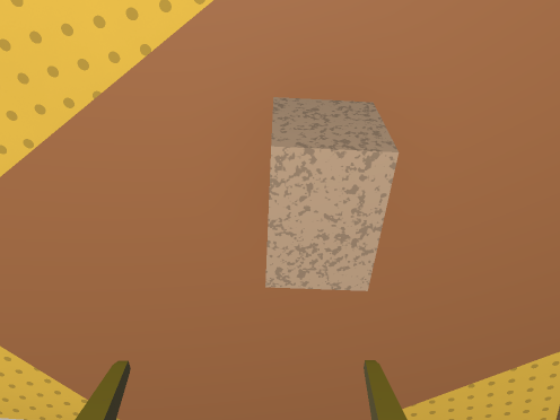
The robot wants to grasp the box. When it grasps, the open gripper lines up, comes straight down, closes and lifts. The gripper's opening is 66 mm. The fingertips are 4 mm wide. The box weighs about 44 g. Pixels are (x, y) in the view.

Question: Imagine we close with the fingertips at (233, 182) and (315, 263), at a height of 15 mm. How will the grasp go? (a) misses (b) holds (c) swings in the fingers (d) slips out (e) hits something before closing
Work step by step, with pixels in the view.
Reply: Way in: clear.
The fingers overlap it by 39 mm from their tips.
They meet a corner or a slope.
That's too steep for friction to hold.
Answer: d
